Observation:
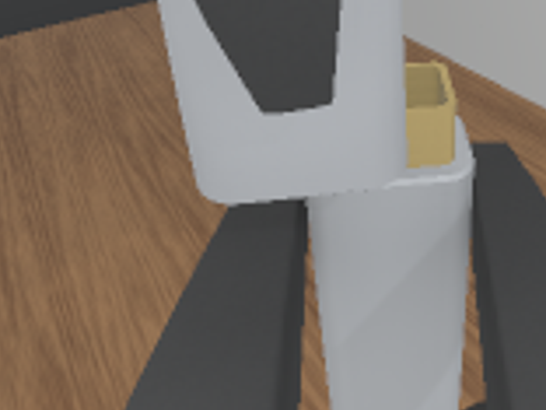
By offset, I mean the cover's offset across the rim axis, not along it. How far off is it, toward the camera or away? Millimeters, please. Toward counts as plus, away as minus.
+14.1 mm
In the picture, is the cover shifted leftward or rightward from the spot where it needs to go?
It's shifted leftward.
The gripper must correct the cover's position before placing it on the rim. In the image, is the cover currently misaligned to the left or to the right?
To the left
